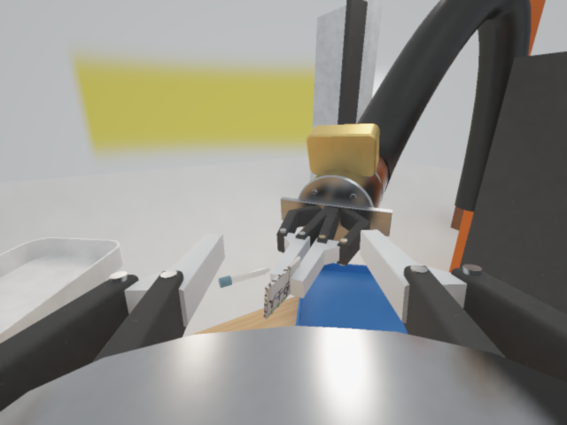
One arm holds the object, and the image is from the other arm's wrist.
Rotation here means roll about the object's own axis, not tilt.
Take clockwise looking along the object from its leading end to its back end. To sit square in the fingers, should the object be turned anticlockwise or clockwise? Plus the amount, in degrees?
Anticlockwise, 9 deg
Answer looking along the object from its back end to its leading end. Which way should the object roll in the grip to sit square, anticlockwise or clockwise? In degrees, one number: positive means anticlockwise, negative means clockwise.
-9
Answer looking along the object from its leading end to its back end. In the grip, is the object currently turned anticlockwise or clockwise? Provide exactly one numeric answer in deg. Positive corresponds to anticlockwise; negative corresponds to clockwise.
-9
